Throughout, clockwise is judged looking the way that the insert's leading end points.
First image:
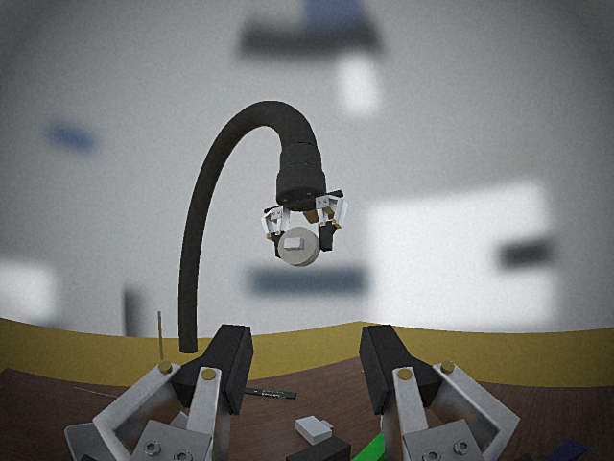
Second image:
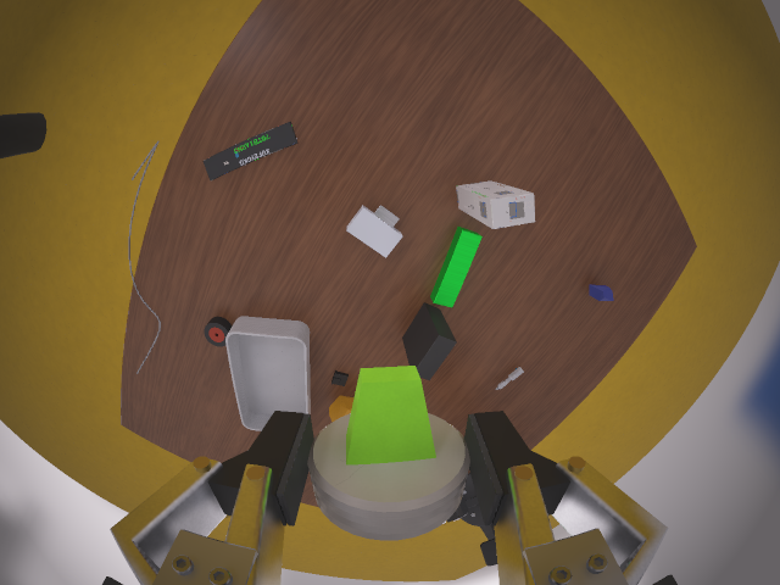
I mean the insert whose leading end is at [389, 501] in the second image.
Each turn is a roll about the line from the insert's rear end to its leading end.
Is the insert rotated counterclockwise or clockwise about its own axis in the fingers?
counterclockwise
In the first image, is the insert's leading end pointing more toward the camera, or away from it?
toward
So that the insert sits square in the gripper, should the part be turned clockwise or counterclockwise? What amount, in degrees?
clockwise, 6°
